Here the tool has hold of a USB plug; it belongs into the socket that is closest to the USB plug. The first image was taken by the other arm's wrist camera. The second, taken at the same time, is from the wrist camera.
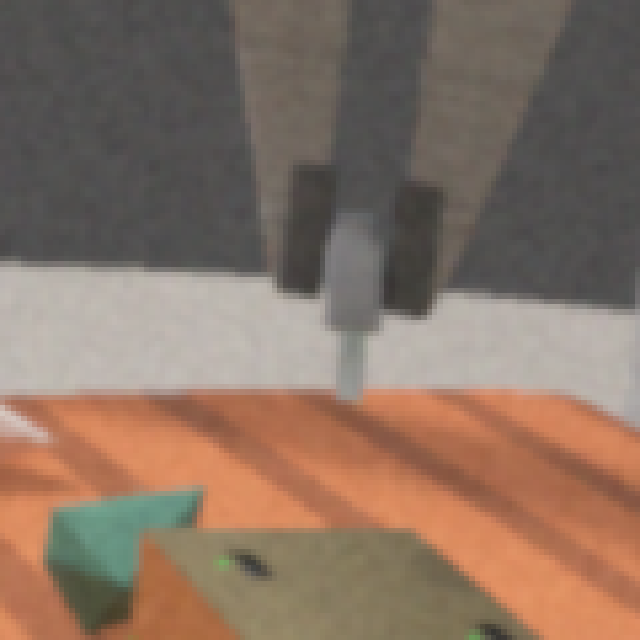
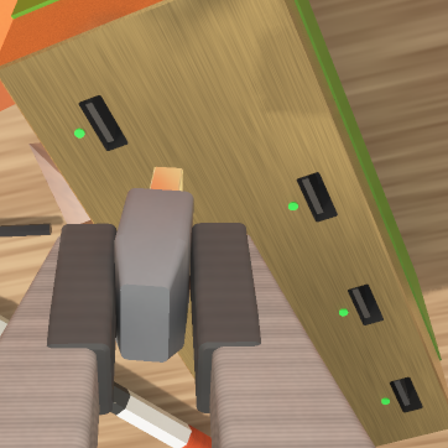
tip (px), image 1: [349, 396]
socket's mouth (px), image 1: [250, 564]
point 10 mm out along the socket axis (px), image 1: [256, 509]
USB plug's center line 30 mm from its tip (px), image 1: [355, 219]
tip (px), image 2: [168, 199]
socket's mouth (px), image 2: [103, 123]
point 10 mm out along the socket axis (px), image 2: [98, 153]
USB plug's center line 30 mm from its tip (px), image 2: [144, 323]
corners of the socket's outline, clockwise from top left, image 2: [77, 102], [100, 94], [129, 143], [106, 151]
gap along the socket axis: 30 mm
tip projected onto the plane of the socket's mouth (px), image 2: [173, 98]
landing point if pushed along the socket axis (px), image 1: [329, 564]

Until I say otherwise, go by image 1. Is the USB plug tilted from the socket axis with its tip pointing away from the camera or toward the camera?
toward

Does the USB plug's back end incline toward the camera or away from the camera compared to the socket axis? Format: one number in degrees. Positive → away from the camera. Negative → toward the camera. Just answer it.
7

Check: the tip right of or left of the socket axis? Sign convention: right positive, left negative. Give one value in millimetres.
13

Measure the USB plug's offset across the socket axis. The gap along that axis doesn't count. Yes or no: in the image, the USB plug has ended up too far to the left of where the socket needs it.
No

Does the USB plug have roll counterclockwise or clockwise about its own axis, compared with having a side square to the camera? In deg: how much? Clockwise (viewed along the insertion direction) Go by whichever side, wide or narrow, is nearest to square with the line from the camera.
Hard to tell from this view: probably between 10° clockwise and 26° counterclockwise. I'd look again from closer, or from another side.

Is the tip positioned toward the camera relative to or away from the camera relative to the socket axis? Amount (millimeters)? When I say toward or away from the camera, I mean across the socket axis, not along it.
away, 6 mm

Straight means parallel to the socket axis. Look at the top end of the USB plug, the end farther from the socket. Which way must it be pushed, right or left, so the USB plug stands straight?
Right

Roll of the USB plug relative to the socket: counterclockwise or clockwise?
clockwise
